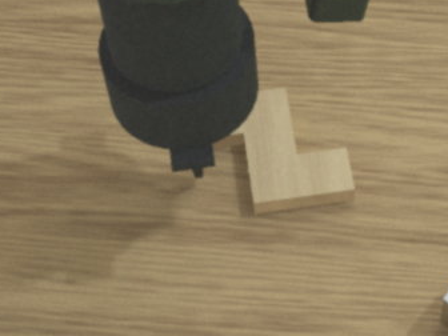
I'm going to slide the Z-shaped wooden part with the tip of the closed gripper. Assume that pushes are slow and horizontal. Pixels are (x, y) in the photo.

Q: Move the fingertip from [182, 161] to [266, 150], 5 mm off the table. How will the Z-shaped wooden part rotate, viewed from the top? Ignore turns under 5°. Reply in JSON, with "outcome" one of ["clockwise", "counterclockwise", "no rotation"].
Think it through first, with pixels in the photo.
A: In the photo, it goes mostly right.
The center of mass is at [270, 149].
The push's line passes through the center of mass.
Pushing right, through the center of mass, slides it with almost no turn.
Answer: {"outcome": "no rotation"}
